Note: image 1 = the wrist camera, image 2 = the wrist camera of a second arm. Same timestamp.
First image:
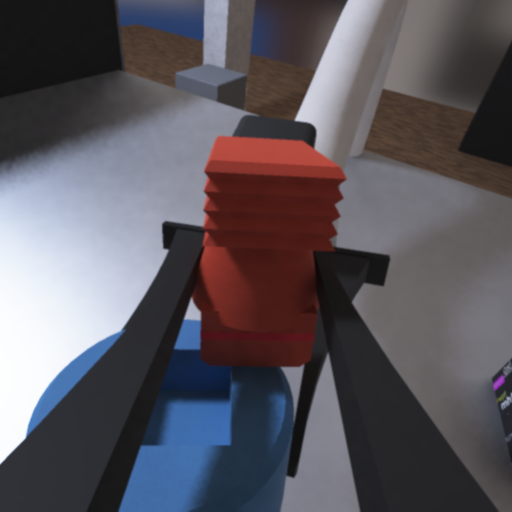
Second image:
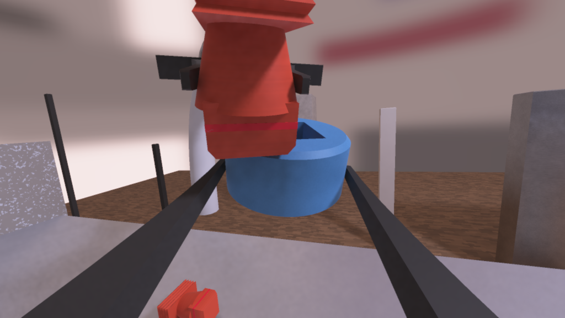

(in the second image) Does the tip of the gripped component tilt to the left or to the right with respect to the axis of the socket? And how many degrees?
0 degrees
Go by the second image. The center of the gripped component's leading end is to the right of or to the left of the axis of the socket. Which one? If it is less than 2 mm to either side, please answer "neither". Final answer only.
left
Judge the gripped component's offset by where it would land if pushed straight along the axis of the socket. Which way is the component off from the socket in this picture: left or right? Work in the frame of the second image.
left
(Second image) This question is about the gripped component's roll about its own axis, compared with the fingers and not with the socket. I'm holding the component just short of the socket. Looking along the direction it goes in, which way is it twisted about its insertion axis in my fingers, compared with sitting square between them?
Counterclockwise
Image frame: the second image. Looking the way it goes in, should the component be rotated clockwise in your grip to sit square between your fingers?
Yes
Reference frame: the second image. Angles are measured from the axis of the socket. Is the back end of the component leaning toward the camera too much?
Yes
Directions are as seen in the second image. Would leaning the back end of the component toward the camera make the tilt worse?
Yes
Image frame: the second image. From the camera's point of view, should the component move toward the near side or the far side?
Toward the far side.
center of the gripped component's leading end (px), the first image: (252, 337)
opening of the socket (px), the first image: (171, 390)
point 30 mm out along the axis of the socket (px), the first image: (166, 287)
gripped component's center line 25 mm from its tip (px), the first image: (257, 264)
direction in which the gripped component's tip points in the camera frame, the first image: [-0.06, 0.93, 0.37]
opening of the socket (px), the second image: (286, 129)
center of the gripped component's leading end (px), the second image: (249, 143)
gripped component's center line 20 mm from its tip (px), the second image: (247, 92)
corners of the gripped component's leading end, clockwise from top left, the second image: (217, 134), (272, 132), (287, 154), (216, 159)
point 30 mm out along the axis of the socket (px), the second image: (290, 66)
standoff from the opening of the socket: 0.1 cm
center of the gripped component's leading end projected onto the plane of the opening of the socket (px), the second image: (249, 145)
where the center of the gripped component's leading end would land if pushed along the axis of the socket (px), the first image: (252, 339)
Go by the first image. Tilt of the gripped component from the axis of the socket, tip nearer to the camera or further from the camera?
nearer
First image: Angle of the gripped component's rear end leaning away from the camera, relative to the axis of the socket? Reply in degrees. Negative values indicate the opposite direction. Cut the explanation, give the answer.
2
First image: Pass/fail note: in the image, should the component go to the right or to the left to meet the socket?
To the left
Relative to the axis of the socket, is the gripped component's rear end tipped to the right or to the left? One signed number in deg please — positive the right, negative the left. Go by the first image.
1
